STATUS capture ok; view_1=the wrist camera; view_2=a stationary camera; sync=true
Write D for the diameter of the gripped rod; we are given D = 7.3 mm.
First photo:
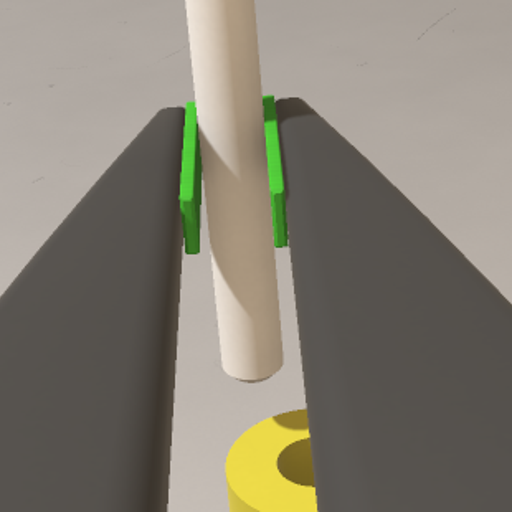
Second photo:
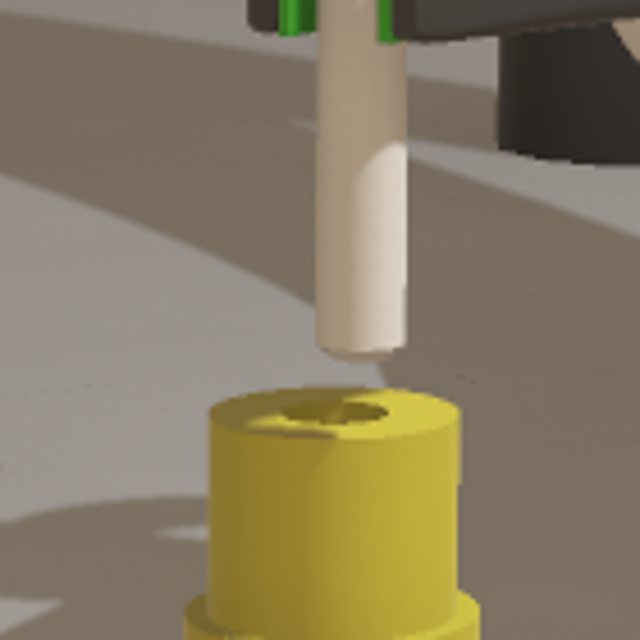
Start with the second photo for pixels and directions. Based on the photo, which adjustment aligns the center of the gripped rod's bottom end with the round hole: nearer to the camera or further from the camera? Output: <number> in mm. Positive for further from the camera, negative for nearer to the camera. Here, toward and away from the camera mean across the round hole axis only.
10.7
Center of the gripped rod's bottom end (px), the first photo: (253, 371)
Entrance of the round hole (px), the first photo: (316, 461)
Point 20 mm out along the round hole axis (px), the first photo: (305, 309)
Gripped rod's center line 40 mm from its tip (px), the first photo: (224, 55)
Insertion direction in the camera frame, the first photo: [0.09, 0.93, 0.36]
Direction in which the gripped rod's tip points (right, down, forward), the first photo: [0.09, 0.93, 0.36]
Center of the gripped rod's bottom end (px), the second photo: (360, 356)
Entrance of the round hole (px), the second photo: (334, 412)
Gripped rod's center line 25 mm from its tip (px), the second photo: (362, 55)
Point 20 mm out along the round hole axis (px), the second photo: (335, 180)
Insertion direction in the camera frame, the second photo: [-0.03, 0.99, 0.15]
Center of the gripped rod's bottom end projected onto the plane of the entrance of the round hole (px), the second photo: (359, 440)
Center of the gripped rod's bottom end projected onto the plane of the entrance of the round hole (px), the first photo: (258, 420)
